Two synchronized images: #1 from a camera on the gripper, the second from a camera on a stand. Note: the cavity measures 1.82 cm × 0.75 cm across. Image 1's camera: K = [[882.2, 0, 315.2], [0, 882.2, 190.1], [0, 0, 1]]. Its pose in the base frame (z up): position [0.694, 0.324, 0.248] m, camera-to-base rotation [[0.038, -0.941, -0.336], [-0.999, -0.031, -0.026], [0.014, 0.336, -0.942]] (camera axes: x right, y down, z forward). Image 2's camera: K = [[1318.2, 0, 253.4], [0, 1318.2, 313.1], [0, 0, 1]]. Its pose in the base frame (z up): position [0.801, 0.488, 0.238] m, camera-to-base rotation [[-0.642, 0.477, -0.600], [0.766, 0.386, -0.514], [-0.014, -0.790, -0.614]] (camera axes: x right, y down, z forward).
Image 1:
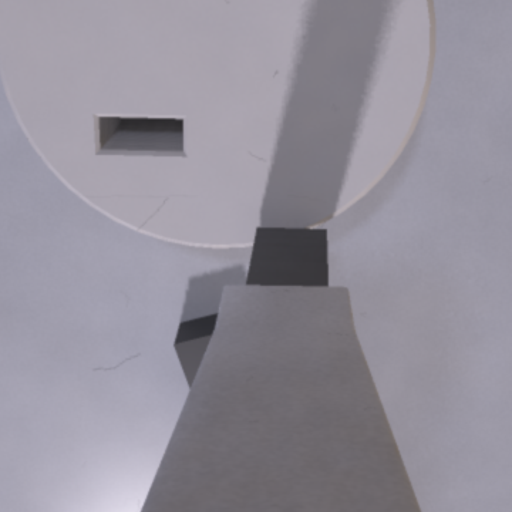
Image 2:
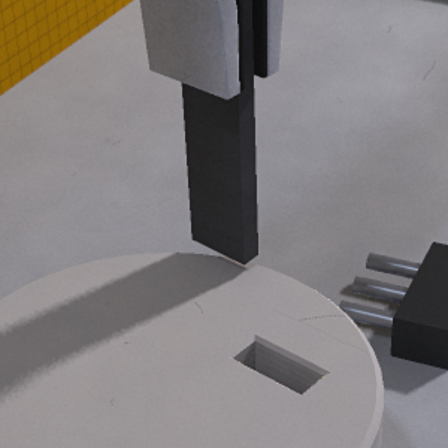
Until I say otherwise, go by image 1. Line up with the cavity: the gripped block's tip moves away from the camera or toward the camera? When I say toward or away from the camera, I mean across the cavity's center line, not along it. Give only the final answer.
Toward

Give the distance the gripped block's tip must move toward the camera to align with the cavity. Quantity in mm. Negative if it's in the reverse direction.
+13.2
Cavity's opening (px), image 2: (277, 363)
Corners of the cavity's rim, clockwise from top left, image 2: (231, 355), (255, 337), (323, 372), (301, 391)
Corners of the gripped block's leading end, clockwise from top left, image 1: (260, 229), (322, 231), (322, 244), (260, 242)
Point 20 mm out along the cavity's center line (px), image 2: (277, 285)
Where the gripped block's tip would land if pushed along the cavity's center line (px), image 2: (225, 256)
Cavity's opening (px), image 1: (140, 135)
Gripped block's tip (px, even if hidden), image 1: (291, 237)
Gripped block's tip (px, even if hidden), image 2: (225, 250)

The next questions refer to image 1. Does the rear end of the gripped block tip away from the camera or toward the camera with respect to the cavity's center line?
Toward
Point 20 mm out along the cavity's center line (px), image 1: (123, 163)
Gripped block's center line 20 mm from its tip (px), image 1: (289, 272)
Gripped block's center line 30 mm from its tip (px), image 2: (219, 137)
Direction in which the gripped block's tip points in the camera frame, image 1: [0.00, -0.30, 0.95]
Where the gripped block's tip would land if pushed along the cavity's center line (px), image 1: (291, 234)
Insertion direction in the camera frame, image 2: [0.01, 0.79, 0.61]

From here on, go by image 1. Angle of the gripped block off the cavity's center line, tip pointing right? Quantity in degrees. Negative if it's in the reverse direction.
+1
